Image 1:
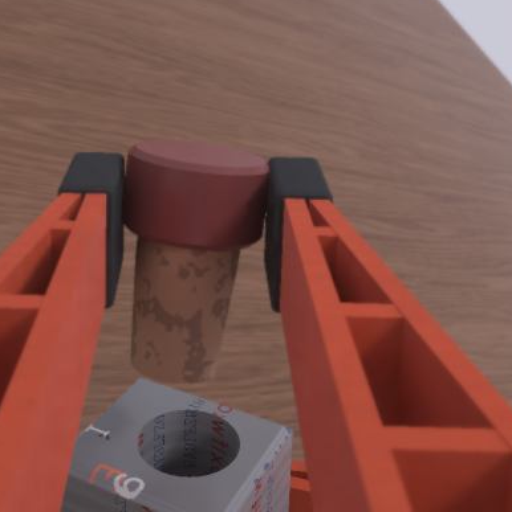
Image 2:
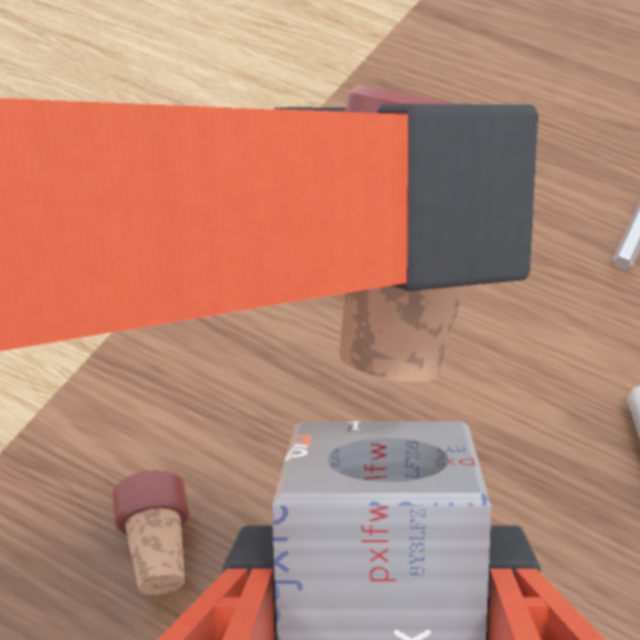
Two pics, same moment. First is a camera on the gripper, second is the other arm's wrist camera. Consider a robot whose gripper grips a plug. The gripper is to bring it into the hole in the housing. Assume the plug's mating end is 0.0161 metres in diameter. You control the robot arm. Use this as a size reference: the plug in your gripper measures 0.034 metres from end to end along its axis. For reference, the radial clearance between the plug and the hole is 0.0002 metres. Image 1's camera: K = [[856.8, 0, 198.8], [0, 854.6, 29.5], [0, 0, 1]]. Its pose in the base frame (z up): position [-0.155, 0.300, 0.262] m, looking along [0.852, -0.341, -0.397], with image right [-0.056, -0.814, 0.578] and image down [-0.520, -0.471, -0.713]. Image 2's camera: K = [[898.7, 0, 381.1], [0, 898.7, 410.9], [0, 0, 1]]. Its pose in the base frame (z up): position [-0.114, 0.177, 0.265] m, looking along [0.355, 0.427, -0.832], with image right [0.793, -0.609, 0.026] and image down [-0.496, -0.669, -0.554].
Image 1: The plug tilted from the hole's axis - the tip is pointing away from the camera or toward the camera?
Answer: toward
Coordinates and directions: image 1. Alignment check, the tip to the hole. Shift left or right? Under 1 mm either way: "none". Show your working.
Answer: Tip at (172, 364), hole at (188, 441)
Gap along the axis ≈ 12.3 mm
Pushed straight in, it lands at (171, 434)
Its miss has a component of 17.2 px left
Scale that way ≈ 6.29 px/mm
Offset = 17.2 / 6.29 = 2.7 mm
=> right
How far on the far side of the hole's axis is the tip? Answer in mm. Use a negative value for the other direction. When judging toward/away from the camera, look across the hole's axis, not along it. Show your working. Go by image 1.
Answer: Image 1: tip at (172, 364), hole at (188, 441)
Image 2: tip at (388, 364), hole at (388, 458)
Let g be the gap along the axis, d the offset away from image 1's camera, and s the offset to the right in image 1
s ≈ -2.7 mm
In image 1 it looks 10.9 mm out along the axis: 0.81 g + 0.59 d + 0.01 s = 10.9
In image 2 it looks 0.1 mm across the axis (right is positive): 0.88 d + 0.48 s = 0.1
Solving: g = 12.3 mm, d = 1.6 mm
=> +1.6
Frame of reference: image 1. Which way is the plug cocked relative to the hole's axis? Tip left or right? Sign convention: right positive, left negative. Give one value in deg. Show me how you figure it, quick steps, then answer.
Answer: Tip at (172, 364)
30 mm back along its center line: (197, 176)
If it were straight, that would be at (176, 183)
The difference has a component of 20.6 px right
At about 6.5 px/mm, that's 20.6 / 6.5 = 3.2 mm
Its back end leans asin(3.2 / 30) = 6° that way, so its tip points left
=> -6
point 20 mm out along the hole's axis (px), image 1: (191, 325)
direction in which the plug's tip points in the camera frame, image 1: [-0.13, 0.99, 0.02]
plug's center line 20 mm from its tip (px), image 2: (418, 215)
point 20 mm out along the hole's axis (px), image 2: (388, 312)
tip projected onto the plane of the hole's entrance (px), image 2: (388, 450)
